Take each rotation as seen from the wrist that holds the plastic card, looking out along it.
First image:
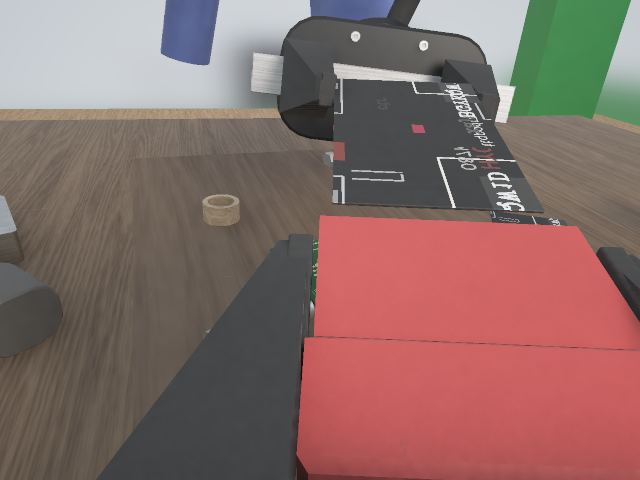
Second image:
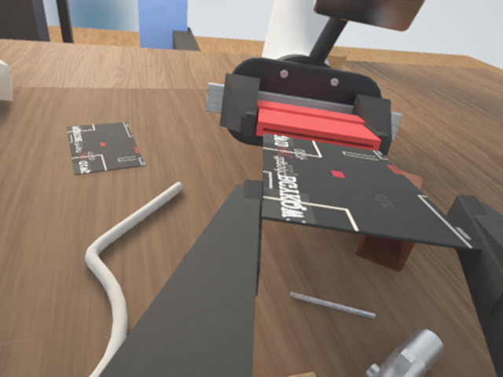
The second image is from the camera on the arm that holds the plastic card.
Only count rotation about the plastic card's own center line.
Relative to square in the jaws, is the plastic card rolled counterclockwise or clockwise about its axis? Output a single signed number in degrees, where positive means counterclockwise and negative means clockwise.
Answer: -5
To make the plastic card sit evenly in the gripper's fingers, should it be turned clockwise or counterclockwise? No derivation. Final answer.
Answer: counterclockwise
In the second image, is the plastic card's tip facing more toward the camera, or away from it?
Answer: away
